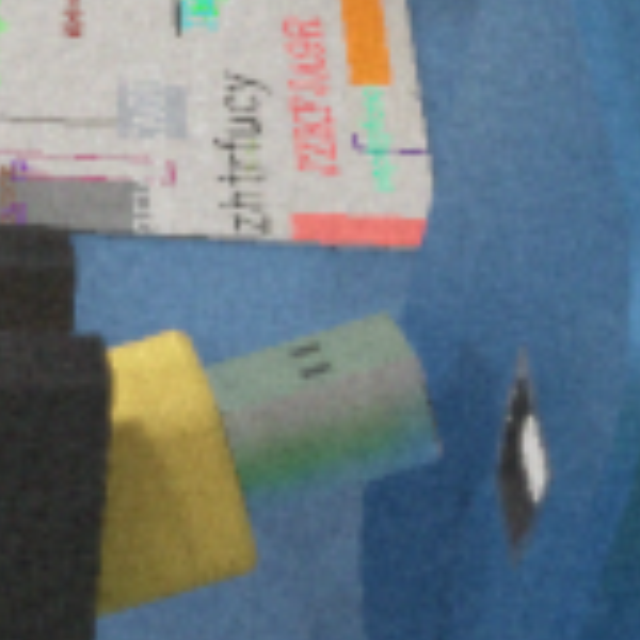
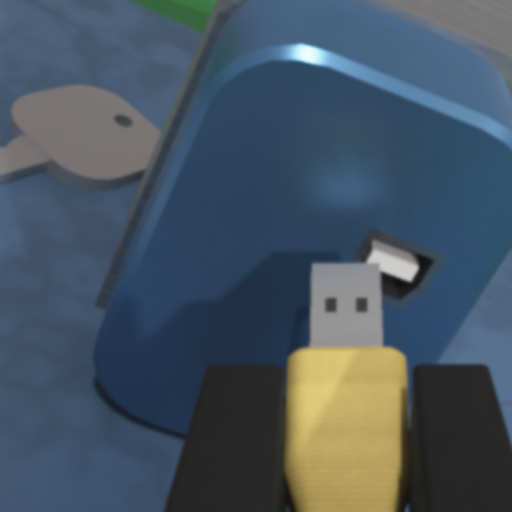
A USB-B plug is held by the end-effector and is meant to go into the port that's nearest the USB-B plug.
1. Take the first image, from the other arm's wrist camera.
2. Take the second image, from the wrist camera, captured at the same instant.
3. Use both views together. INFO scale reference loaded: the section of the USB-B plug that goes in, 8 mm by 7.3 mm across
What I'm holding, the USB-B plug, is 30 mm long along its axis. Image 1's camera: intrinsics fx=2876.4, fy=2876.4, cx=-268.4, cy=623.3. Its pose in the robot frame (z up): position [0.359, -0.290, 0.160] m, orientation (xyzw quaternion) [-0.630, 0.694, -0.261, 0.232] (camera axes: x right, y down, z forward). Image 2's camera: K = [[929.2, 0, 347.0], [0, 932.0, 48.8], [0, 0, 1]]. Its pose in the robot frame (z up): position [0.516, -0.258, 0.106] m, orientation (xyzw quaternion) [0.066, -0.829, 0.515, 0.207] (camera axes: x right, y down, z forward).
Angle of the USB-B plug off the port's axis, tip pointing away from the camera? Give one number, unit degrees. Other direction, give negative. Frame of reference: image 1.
-7

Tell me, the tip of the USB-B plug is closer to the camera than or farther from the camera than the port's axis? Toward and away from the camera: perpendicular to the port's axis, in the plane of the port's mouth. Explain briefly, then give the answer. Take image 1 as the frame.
Image 1: tip at (419, 386), port at (520, 468)
Image 2: tip at (345, 278), port at (392, 270)
Let g be the gap along the axis, d the offset away from image 1's camera, and s the offset downward in image 1
s ≈ -4.7 mm
In image 1 it looks 5.9 mm out along the axis: 0.97 g + 0.26 d = 5.9
In image 2 it looks -5.6 mm across the axis (right is positive): -0.96 d + 0.29 s = -5.6
Solving: g = 4.9 mm, d = 4.4 mm
=> Farther

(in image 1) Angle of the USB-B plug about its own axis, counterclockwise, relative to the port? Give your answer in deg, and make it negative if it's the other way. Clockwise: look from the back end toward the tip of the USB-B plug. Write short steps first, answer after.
Across its tip, its midline runs from (405, 331) to (432, 441)
Matched to the port, that would run from (411, 344) to (426, 427)
So it's rolled about 24° counterclockwise
=> 24

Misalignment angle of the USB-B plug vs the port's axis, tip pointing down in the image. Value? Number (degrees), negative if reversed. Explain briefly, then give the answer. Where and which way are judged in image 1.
Tip at (419, 386)
10 mm back along its center line: (255, 436)
If it were straight, that would be at (250, 383)
The difference has a component of 53.0 px down in the image
At about 16.83 px/mm, that's 53.0 / 16.83 = 3.1 mm
Its back end leans asin(3.1 / 10) = 18° that way, so its tip points up in the image
=> -18
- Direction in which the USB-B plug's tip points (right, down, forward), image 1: [0.95, -0.29, -0.14]
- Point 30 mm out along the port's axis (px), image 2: (404, 467)
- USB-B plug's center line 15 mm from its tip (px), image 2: (346, 399)
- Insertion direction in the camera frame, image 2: [0.00, -0.42, 0.91]
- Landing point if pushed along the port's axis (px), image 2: (346, 252)
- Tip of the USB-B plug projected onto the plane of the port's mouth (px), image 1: (503, 388)

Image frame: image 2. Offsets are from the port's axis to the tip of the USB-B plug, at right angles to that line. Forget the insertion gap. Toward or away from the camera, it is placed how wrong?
Too much toward the camera

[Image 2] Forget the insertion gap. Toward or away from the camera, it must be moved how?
Away from the camera
